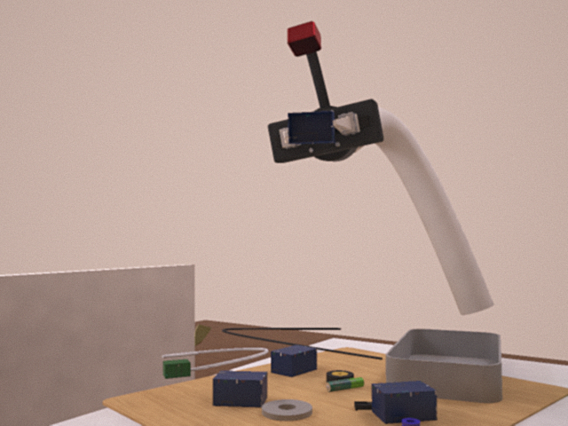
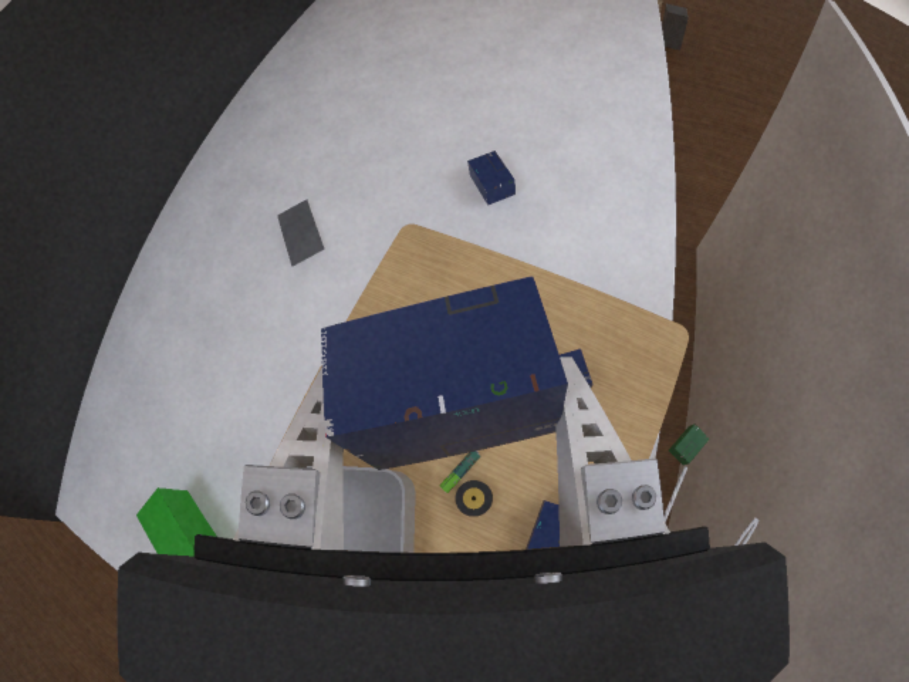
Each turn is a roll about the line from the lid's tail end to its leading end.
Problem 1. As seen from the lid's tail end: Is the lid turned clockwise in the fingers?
no

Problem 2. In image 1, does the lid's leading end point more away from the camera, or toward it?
toward

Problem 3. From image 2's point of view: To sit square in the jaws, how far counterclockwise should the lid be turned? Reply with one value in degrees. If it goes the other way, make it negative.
-10
